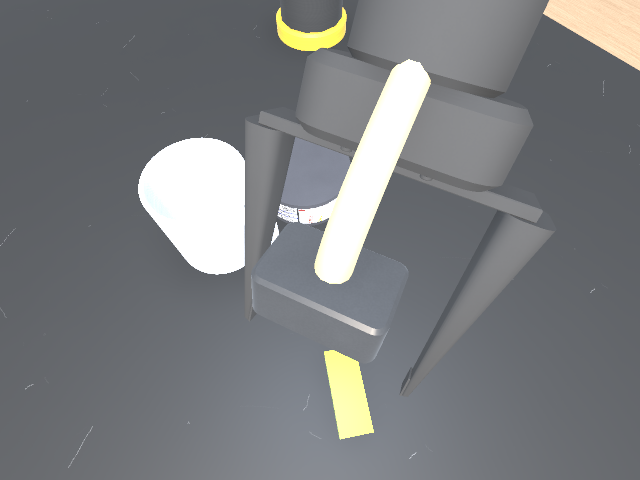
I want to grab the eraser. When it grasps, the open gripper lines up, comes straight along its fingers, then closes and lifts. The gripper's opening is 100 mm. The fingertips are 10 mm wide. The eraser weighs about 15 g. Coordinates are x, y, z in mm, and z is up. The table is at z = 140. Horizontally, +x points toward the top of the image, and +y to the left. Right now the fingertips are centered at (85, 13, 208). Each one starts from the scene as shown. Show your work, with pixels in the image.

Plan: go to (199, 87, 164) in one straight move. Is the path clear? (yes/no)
Path of the gripper's tip: (323, 351) to (238, 226)
Height above the table: 68 mm to 24 mm
After 48 mm, a finger hits the mug at (227, 208).
Answer: no

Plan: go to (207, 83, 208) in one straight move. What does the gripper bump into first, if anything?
Path of the gripper's tip: (323, 351) to (232, 190)
Height above the table: 68 mm to 68 mm
After 52 mm, a finger hits the mug at (222, 213).
Answer: The mug

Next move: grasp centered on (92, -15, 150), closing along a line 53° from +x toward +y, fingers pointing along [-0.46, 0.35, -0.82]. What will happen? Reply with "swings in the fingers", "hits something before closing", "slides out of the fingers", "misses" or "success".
Open fingertips: (308, 317) and (417, 399)
Their height above the table: 10 mm
Way in: clear.
The fingers overlap it by 4 mm from their tips.
They meet a corner or a slope.
That's too steep for friction to hold.
Answer: slides out of the fingers

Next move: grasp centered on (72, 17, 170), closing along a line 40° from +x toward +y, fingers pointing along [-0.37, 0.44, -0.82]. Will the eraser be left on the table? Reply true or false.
Open fingertips: (274, 326) and (368, 445)
Their height above the table: 30 mm
Way in: clear.
Between the pads: nothing. They close 18 mm short of it.
Answer: true
